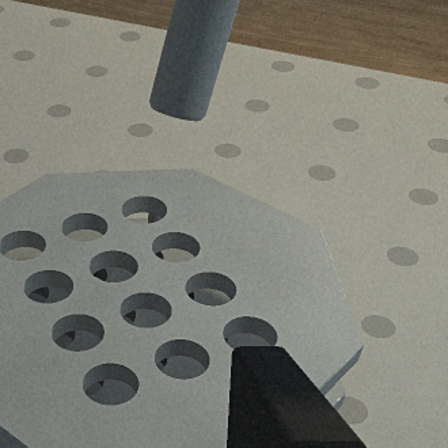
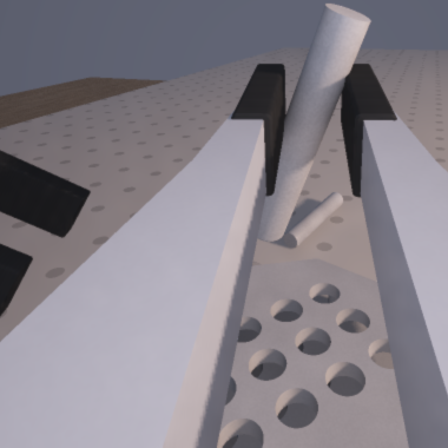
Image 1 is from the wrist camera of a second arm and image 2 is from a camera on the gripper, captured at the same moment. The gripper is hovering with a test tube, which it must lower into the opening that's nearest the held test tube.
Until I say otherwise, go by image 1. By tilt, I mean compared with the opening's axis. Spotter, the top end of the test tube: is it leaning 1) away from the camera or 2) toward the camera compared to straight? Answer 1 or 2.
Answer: 1

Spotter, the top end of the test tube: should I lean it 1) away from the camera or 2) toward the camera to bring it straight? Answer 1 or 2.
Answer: 2

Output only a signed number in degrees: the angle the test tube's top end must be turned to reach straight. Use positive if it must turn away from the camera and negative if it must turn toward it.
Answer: -19

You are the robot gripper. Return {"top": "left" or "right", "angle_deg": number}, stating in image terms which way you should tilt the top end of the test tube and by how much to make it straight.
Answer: {"top": "left", "angle_deg": 12}

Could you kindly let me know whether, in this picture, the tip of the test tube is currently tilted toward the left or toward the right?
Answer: The tip is tilted toward the left.

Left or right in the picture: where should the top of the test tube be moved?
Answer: Left

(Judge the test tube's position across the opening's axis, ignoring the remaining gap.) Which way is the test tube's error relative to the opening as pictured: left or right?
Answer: Right

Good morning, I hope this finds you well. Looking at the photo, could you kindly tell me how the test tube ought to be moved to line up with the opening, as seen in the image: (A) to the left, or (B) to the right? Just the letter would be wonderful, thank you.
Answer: A

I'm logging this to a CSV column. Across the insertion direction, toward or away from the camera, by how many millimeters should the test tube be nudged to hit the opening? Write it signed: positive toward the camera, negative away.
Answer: 0.9
